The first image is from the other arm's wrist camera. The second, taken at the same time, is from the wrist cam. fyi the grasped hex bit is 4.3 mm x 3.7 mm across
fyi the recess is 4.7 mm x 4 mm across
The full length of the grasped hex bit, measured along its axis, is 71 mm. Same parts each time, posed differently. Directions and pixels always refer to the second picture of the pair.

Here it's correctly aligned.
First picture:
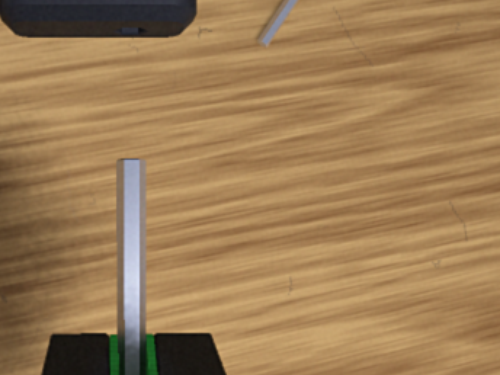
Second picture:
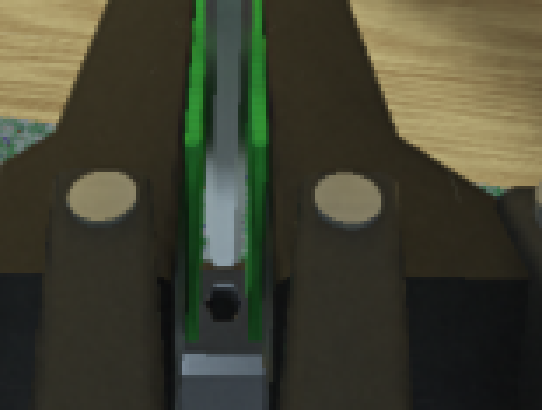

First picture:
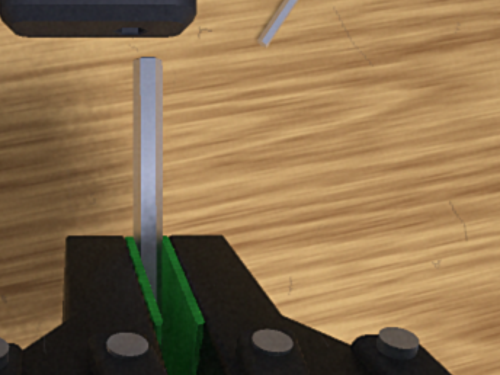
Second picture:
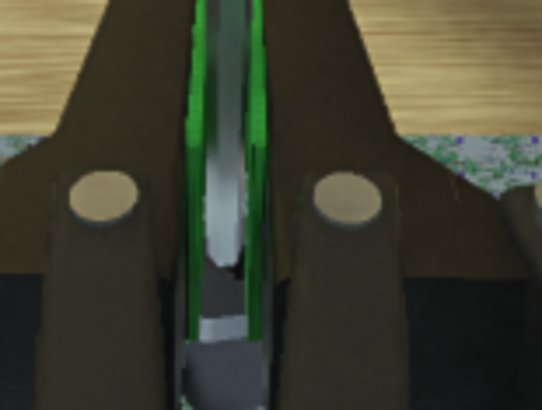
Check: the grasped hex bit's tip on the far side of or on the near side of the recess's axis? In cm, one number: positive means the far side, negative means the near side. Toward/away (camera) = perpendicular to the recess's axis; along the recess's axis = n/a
-0.03
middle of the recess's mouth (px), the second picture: (243, 259)
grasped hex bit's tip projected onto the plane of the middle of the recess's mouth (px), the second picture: (224, 261)
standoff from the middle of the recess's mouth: 0.39 cm

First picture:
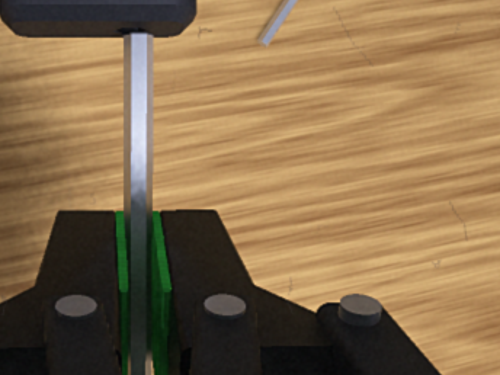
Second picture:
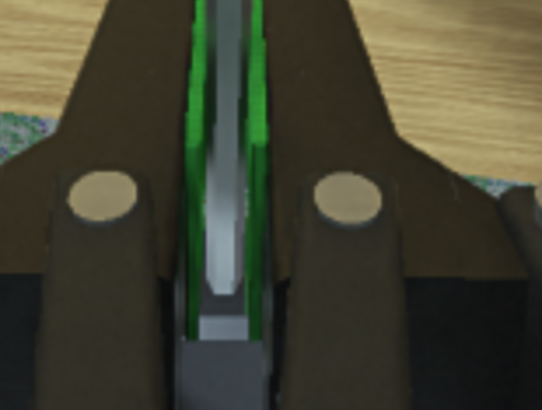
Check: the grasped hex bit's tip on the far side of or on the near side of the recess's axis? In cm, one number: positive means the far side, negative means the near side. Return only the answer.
-0.23
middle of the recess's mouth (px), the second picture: (232, 260)
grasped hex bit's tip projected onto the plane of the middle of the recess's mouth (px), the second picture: (224, 281)
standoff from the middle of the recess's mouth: 0.09 cm
